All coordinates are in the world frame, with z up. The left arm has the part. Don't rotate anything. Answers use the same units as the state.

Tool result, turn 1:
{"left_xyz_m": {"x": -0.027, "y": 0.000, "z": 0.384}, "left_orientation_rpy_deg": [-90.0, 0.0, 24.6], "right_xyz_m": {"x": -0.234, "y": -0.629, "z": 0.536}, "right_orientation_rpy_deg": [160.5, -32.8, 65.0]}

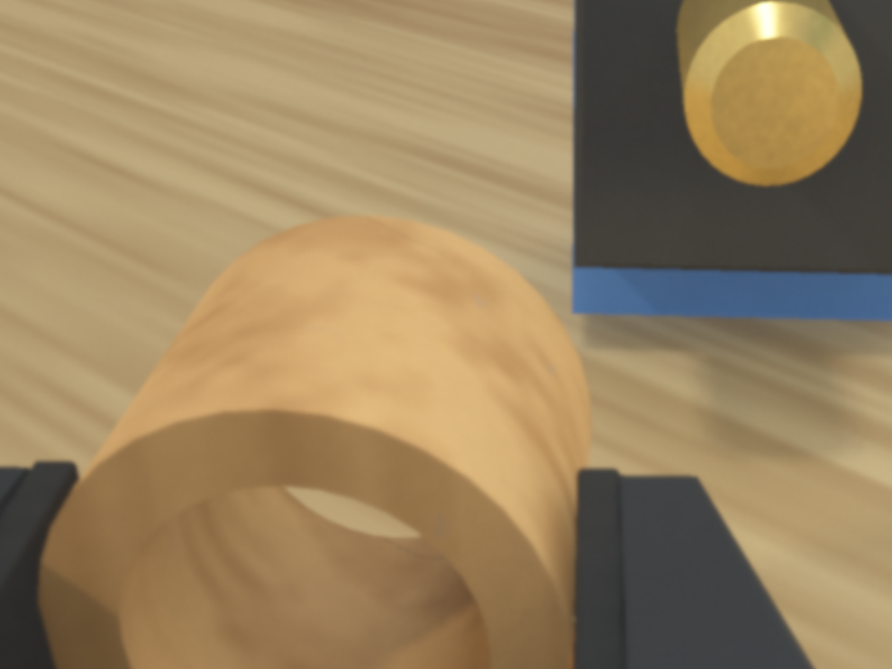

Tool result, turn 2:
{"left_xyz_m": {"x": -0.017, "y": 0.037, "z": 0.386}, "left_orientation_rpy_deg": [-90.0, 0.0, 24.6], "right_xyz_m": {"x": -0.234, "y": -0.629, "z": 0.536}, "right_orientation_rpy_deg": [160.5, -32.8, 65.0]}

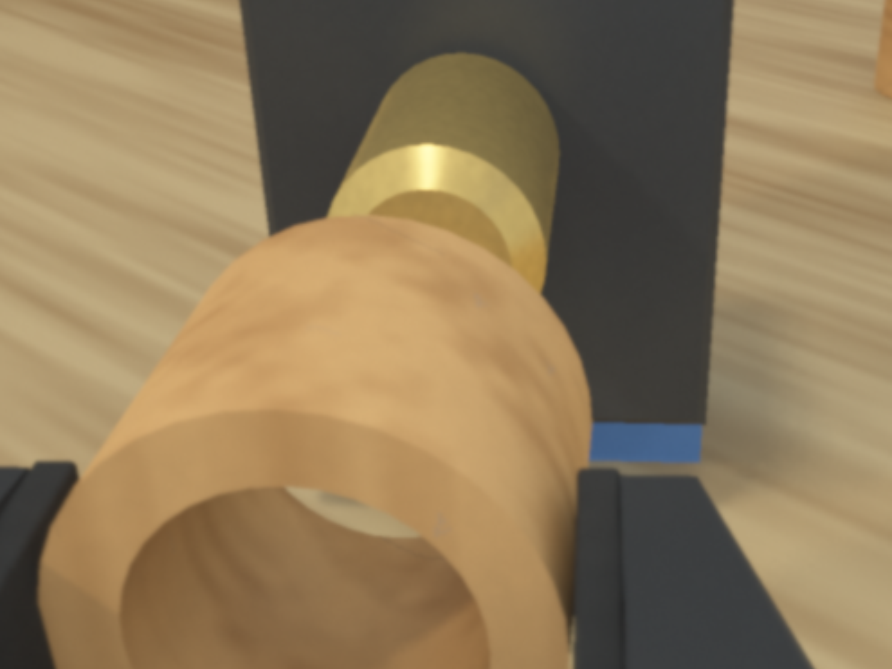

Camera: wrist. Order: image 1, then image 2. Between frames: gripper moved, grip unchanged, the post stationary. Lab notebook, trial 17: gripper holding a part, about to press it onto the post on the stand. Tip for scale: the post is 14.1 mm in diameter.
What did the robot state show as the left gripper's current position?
{"x": -0.017, "y": 0.037, "z": 0.386}
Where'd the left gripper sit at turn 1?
{"x": -0.027, "y": 0.000, "z": 0.384}
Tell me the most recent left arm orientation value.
[-90.0, 0.0, 24.6]
